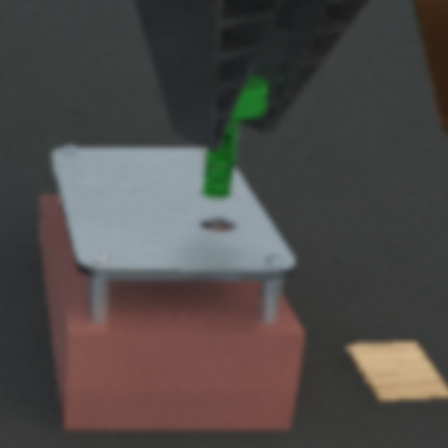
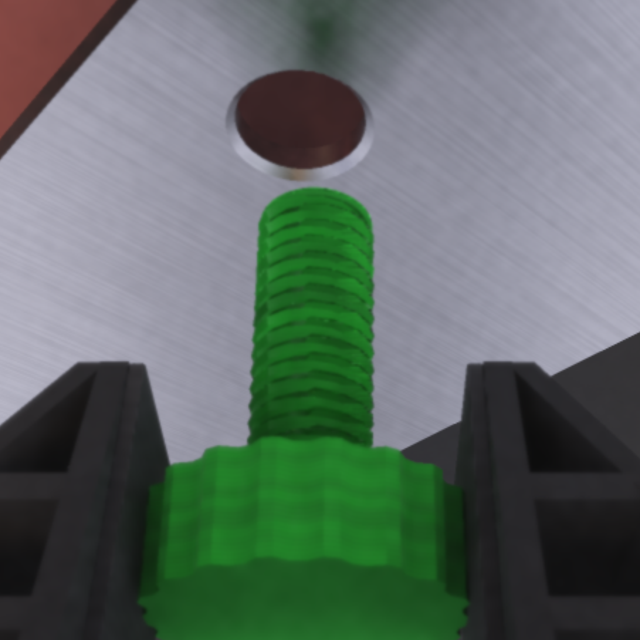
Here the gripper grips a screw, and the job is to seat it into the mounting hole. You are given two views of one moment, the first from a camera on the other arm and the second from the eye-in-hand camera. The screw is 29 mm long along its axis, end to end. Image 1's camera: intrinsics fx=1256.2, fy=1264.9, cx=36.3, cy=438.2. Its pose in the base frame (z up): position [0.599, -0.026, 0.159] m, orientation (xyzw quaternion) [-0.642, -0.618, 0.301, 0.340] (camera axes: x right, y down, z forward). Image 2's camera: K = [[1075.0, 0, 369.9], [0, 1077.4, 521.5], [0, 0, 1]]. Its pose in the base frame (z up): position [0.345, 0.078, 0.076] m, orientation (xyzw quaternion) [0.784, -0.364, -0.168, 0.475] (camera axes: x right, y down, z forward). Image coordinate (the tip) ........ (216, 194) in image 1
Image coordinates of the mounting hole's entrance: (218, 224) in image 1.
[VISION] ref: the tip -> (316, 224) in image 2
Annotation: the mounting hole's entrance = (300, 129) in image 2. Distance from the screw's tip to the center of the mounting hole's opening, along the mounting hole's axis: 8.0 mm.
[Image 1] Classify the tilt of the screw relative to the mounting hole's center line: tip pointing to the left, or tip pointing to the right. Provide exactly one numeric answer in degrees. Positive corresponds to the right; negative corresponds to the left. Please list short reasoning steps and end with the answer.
Tip at (216, 194)
10 mm back along its center line: (220, 156)
If it were straight, that would be at (220, 156)
The difference has a component of 0.0 px to the right
At about 4.0 px/mm, that's 0.0 / 4.0 = 0.0 mm
Its back end leans asin(0.0 / 10) = 0° that way
Answer: 0
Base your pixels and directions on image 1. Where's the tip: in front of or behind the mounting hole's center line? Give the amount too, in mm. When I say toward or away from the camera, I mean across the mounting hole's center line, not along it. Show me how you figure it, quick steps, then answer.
Image 1: tip at (216, 194), mounting hole at (218, 224)
Image 2: tip at (316, 224), mounting hole at (300, 129)
Let g be the gap along the axis, d the offset away from image 1's camera, and s the offset to the right in image 1
s ≈ -1.2 mm
In image 1 it looks 7.3 mm out along the axis: 0.95 g + 0.33 d = 7.3
In image 2 it looks 1.3 mm across the axis (right is positive): -0.77 d - 0.64 s = 1.3
Solving: g = 7.9 mm, d = -0.7 mm
Answer: In front, 0.7 mm
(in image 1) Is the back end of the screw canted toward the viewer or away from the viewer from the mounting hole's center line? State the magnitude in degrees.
0°
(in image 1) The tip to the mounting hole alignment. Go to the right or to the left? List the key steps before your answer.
Tip at (216, 194), mounting hole at (218, 224)
Gap along the axis ≈ 8.0 mm
Pushed straight in, it lands at (213, 224)
Its miss has a component of 4.9 px to the left
Scale that way ≈ 3.89 px/mm
Offset = 4.9 / 3.89 = 1.3 mm
Answer: Right
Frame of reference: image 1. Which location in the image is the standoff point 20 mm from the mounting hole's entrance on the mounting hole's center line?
(226, 147)
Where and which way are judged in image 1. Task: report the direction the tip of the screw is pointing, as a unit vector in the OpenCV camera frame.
[-0.03, 0.87, 0.49]
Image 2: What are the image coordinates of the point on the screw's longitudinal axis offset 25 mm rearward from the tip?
(307, 561)
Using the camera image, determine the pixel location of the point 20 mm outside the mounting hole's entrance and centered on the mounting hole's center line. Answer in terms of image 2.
(291, 368)
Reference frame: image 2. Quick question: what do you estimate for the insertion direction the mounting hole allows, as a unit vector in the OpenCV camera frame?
[0.00, -0.91, 0.42]
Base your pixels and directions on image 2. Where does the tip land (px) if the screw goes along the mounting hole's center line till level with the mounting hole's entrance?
(318, 135)
